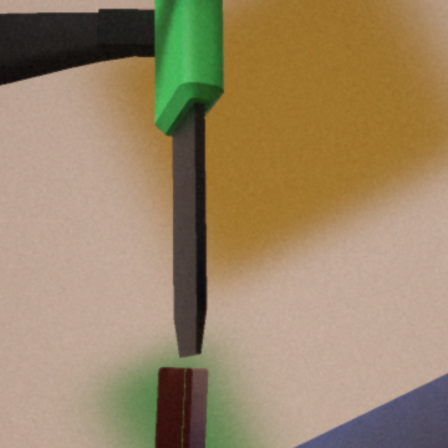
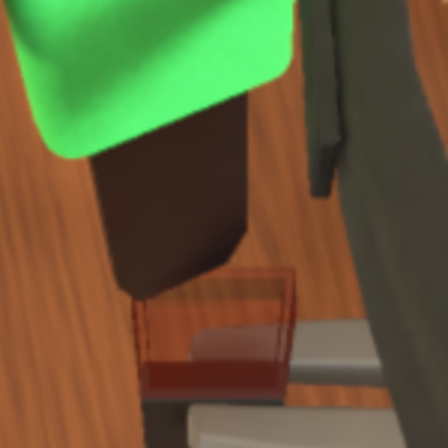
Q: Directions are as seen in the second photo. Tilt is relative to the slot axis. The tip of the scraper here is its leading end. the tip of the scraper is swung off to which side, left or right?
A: right
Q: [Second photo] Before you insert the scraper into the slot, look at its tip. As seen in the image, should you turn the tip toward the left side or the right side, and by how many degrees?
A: The left side, 2 degrees
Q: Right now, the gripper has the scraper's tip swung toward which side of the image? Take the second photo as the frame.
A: Right
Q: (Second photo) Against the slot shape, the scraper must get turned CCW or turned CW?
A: CW
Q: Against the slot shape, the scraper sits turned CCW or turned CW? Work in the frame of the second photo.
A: CCW
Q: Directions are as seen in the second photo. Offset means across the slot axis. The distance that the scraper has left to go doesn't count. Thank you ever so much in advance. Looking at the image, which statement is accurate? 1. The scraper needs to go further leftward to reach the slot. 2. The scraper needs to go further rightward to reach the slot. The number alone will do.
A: 2
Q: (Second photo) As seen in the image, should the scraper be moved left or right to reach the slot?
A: Right
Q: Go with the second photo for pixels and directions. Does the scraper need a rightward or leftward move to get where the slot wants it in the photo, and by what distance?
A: Rightward, 3.8 mm
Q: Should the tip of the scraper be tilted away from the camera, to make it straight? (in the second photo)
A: No
